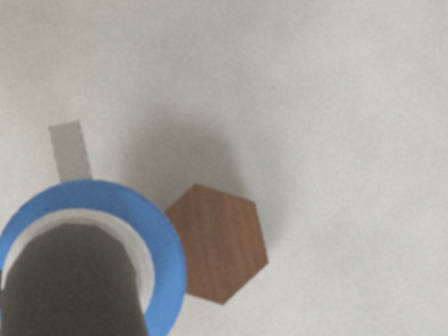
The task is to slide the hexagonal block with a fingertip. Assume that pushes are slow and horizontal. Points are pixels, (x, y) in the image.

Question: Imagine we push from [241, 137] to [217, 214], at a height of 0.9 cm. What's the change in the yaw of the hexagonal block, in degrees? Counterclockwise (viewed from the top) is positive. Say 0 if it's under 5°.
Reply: 0
